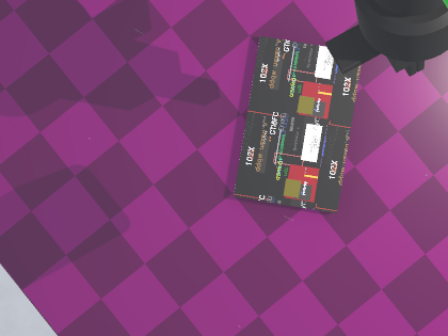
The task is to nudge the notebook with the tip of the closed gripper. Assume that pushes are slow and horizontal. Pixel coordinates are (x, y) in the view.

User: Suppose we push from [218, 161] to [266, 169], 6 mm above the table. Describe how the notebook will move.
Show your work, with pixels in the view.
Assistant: In the view, it goes mostly right.
The center of mass is at [298, 124].
The push's line passes below the center of mass.
Pushing right, below the center of mass, turns it counterclockwise.
Answer: It slides, and turns counterclockwise by about 15° (seen from above).
